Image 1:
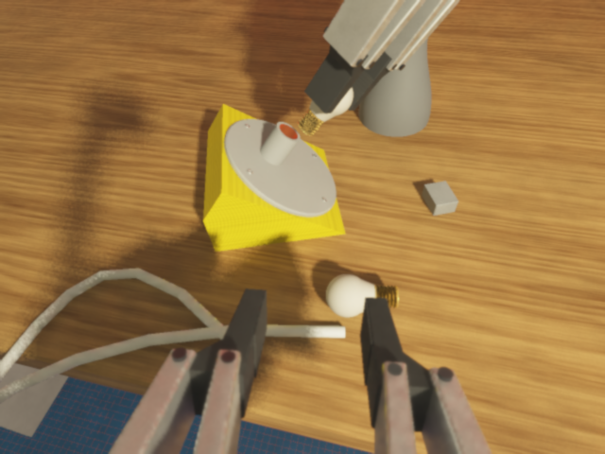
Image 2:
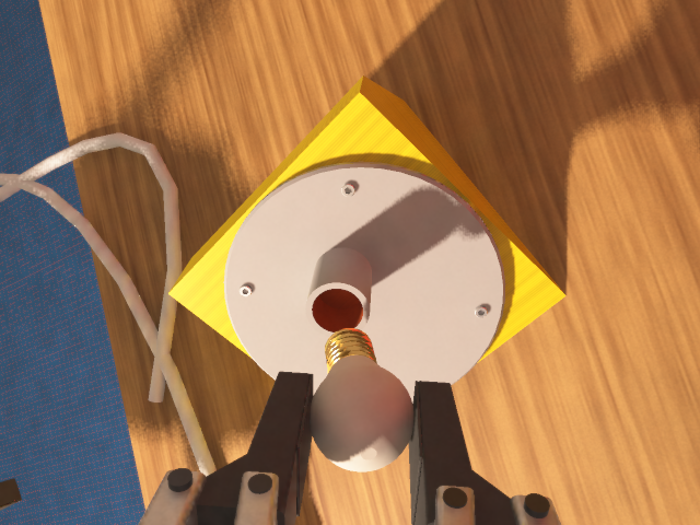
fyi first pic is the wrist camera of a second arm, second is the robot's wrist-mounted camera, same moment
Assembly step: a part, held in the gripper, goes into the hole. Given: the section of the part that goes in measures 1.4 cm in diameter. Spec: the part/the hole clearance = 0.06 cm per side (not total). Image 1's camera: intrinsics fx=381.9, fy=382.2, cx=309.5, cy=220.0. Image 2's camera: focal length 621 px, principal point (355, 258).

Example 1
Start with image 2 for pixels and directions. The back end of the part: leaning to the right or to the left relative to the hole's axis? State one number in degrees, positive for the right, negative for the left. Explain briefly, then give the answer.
Leading end at (348, 347)
30 mm back along its center line: (361, 416)
If it were straight, that would be at (340, 417)
The difference has a component of 20.8 px to the right
At about 4.11 px/mm, that's 20.8 / 4.11 = 5.1 mm
Its back end leans asin(5.1 / 30) = 10° that way, so its leading end points to the left
Answer: +10
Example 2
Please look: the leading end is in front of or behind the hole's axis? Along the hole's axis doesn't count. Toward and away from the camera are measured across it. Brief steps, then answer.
Image 2: leading end at (348, 347), hole at (337, 311)
Image 1: leading end at (304, 129), hole at (288, 131)
Let g be the gap along the axis, d the offset away from image 2's camera, and s the offset to the right in image 2
s ≈ 4.5 mm
In image 2 it looks 9.7 mm out along the axis: 0.52 g + 0.86 d - 0.02 s = 9.7
In image 1 it looks 7.6 mm out along the axis: 0.89 g - 0.21 d + 0.41 s = 7.6
Solving: g = 8.0 mm, d = 6.5 mm
Answer: behind
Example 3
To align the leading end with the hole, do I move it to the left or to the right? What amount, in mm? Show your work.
Leading end at (348, 347), hole at (337, 311)
Gap along the axis ≈ 8.1 mm
Pushed straight in, it lands at (350, 331)
Its miss has a component of 15.1 px to the right
Scale that way ≈ 3.38 px/mm
Offset = 15.1 / 3.38 = 4.5 mm
Answer: left, 4.5 mm
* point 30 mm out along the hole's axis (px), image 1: (312, 97)
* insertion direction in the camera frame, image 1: [-0.55, 0.60, 0.58]
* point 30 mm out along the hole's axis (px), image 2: (328, 372)
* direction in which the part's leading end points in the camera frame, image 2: [-0.12, -0.44, 0.89]
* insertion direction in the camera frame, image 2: [0.05, -0.44, 0.90]
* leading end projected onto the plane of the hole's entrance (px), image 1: (298, 138)
